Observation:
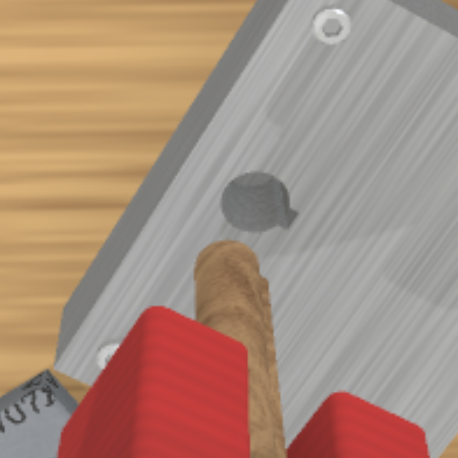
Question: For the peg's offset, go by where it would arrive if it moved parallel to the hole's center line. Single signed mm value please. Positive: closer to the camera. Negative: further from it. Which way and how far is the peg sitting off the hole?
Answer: -4.7
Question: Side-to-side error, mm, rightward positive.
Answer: -3.8 mm
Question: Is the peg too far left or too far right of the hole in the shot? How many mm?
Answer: Left, 3.8 mm
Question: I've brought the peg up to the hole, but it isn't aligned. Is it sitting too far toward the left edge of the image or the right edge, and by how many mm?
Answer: The left edge, 3.8 mm
